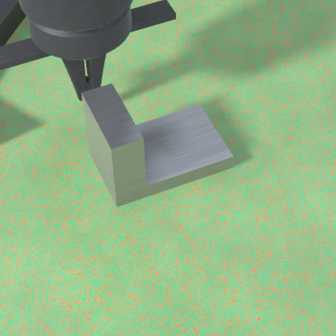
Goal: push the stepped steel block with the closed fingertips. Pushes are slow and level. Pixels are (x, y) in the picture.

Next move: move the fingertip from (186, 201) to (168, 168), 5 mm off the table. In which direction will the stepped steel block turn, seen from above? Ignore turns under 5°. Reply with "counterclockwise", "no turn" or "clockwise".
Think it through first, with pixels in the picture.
In the picture, it goes mostly up.
The center of mass is at (137, 146). Projected to the push's height, it's at (138, 161).
The push's line passes right of the center of mass.
Pushing up, right of the center of mass, turns it counterclockwise.
Answer: counterclockwise
